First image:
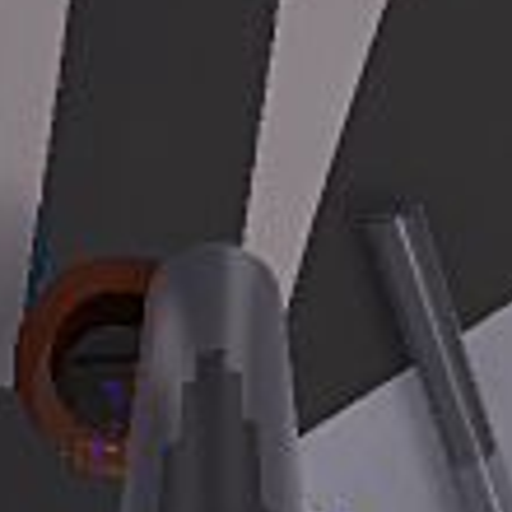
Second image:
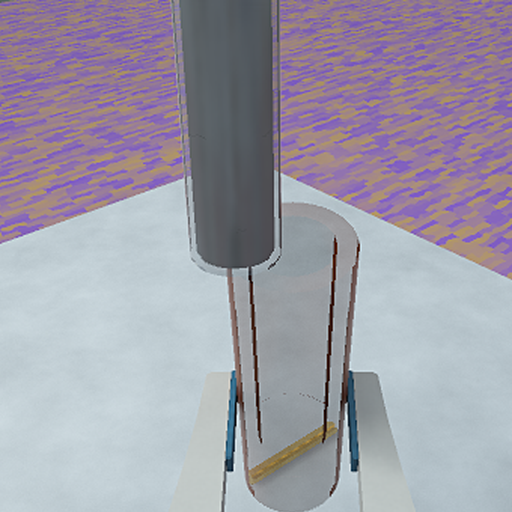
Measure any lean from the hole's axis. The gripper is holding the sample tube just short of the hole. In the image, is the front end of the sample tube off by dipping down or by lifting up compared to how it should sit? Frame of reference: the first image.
up

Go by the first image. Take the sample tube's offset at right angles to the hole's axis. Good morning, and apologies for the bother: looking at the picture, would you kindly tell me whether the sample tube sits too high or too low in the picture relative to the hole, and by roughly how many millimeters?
Too high, by 4.9 mm

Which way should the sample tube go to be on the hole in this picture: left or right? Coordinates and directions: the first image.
left

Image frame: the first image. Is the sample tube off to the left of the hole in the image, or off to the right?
It's off to the right.

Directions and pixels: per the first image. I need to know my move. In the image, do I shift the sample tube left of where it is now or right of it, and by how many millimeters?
Left of it, 8.7 mm

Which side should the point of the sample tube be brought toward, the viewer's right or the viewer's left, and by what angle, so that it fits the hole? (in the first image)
The viewer's left, 3°
